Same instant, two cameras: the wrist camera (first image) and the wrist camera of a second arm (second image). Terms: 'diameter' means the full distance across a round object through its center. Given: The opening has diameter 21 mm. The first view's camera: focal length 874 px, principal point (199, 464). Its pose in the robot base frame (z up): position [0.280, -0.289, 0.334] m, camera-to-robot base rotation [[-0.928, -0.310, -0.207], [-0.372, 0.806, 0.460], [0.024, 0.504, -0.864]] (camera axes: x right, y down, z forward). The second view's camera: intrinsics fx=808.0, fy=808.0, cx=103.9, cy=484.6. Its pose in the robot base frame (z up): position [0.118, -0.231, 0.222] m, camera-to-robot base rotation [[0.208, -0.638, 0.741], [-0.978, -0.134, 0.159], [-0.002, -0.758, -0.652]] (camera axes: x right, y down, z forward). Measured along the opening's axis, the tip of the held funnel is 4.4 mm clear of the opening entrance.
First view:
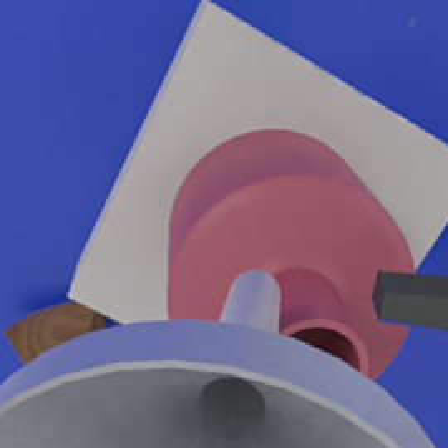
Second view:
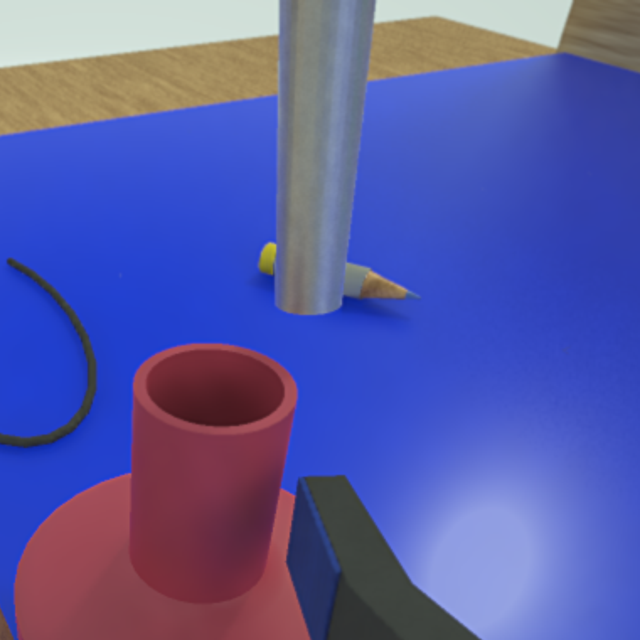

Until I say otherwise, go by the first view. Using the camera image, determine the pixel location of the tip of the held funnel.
(255, 294)
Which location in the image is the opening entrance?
(314, 370)
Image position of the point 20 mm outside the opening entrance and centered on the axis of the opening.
(327, 410)
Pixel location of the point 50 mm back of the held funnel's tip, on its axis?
(230, 410)
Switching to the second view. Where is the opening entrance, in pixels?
(214, 385)
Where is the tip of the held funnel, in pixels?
(308, 303)
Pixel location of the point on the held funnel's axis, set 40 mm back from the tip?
(325, 24)
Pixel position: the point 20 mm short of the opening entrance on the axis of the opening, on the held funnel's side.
(227, 261)
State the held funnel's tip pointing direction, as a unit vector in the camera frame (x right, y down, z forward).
[0.07, 0.84, 0.53]
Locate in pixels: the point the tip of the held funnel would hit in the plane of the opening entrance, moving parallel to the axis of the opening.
(303, 327)
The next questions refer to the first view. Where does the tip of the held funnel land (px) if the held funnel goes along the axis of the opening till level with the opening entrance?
(253, 287)
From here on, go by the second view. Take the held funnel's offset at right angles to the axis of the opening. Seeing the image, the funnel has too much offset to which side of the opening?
The right
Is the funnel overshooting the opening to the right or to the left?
right
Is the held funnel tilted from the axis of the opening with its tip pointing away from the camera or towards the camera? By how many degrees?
Towards, 7°
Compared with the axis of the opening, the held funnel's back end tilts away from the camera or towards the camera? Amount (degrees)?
Away, 7°
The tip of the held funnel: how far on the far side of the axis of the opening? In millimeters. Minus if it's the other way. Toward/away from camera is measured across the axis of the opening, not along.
21
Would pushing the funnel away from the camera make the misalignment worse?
Yes
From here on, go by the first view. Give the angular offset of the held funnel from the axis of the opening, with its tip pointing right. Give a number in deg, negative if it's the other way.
9
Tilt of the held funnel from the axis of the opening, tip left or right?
Right
